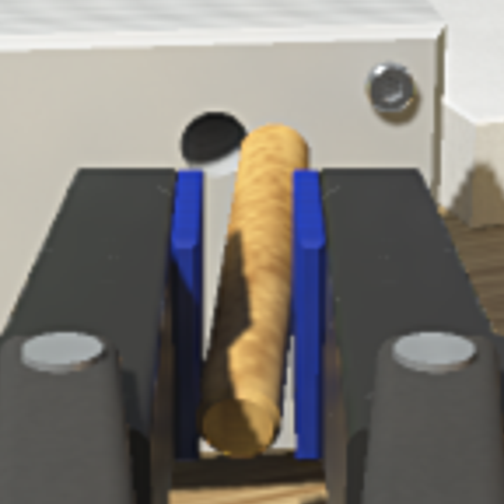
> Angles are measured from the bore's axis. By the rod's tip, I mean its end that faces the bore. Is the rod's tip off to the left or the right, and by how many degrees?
The right, 13°
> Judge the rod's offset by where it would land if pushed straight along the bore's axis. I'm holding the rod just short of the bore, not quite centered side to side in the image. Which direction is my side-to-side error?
Rightward.
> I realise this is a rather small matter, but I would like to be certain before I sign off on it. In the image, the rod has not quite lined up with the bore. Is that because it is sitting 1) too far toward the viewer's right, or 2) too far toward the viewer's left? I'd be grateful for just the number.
1
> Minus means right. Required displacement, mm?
5.0 mm
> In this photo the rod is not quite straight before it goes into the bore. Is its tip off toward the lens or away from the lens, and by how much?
Toward the lens, 6°
